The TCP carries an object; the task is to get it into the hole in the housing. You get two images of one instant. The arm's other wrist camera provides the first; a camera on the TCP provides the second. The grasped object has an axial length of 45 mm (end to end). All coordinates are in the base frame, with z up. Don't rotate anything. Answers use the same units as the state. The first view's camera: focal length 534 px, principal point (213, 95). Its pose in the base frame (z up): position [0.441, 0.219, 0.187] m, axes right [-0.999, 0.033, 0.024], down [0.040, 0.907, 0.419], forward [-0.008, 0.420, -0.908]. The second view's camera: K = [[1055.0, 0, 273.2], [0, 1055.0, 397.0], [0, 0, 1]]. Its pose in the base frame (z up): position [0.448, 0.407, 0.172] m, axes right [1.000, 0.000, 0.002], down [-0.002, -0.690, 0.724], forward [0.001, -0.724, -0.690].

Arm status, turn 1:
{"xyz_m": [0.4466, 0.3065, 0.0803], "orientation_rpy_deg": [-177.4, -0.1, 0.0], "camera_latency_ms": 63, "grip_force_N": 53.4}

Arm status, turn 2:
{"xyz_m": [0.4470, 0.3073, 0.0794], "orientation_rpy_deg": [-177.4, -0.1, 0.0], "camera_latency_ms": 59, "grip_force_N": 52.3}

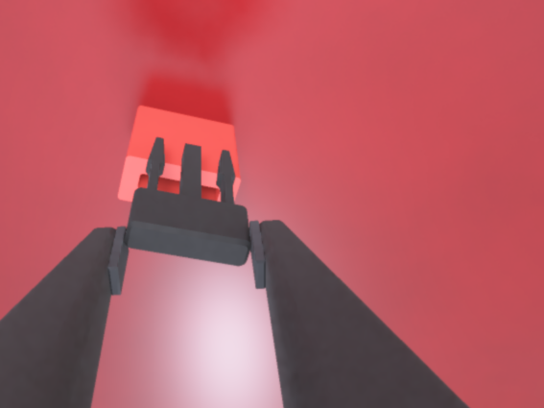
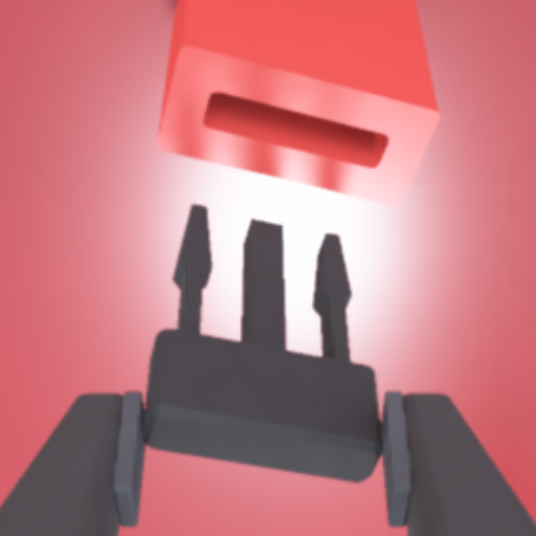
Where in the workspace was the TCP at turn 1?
[0.4466, 0.3065, 0.0803]
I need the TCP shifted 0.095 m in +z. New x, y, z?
[0.4470, 0.3073, 0.1744]
